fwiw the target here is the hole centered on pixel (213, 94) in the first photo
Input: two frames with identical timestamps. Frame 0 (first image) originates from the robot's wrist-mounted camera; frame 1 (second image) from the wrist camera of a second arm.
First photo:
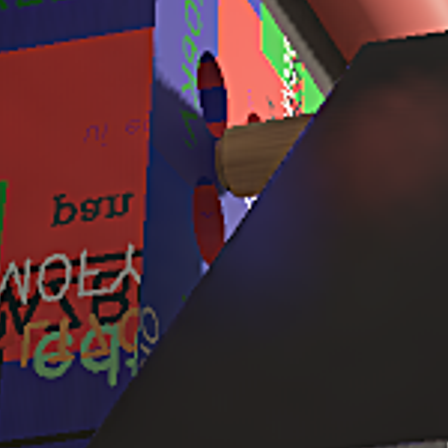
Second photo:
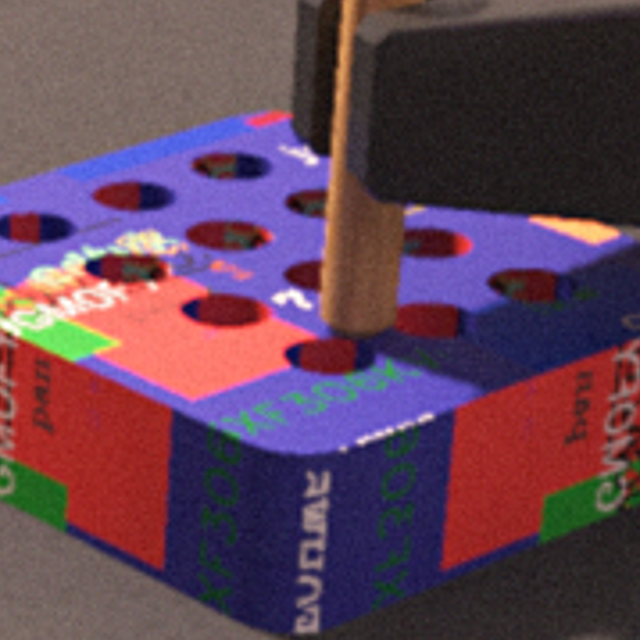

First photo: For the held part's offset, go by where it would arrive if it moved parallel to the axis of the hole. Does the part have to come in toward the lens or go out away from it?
out
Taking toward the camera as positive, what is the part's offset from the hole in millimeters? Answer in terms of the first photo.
0.6 mm
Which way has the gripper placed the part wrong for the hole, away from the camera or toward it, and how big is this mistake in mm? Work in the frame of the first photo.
Toward the camera, 0.6 mm.
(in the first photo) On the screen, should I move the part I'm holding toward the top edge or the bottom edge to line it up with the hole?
top
